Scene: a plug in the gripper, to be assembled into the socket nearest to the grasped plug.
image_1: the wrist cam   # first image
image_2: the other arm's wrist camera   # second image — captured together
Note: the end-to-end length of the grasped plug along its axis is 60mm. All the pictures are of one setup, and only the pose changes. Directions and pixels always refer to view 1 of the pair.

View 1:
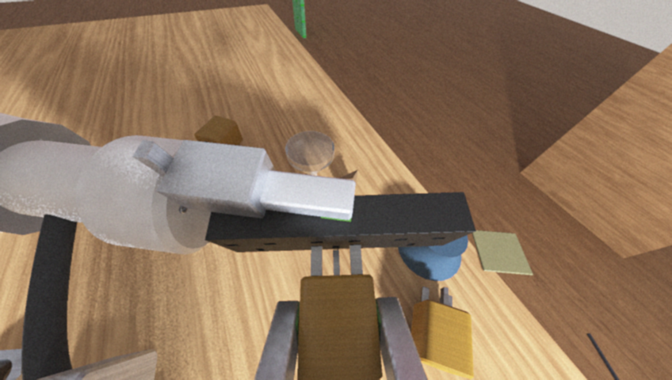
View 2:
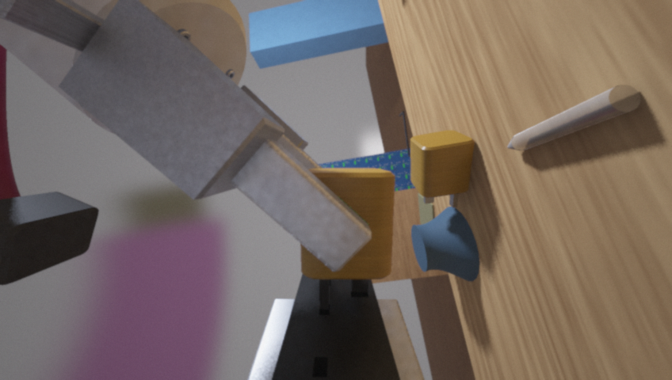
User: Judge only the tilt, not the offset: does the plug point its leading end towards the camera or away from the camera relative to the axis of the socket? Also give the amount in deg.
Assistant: 0°
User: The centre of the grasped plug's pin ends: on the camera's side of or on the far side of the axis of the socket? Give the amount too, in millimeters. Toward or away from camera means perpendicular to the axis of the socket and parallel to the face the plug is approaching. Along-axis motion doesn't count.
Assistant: 0 mm
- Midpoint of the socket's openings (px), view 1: (335, 244)
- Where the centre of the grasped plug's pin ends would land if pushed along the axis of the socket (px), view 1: (335, 244)
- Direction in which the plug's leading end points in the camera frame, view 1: [-0.03, -0.91, 0.42]

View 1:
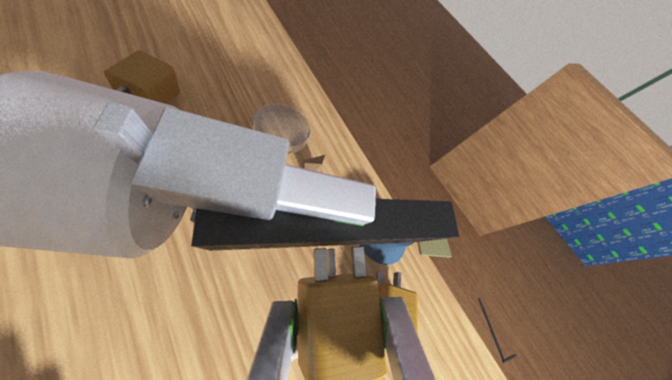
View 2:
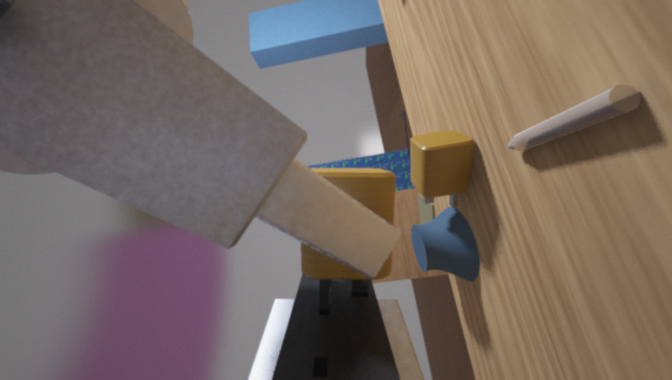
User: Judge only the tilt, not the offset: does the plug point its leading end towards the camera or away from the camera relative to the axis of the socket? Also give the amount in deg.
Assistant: 0°
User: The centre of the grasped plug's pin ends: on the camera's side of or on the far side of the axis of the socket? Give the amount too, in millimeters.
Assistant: 0 mm
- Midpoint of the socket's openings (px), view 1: (333, 244)
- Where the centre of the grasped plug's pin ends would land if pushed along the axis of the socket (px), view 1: (333, 244)
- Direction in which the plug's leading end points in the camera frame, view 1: [-0.06, -0.96, 0.29]
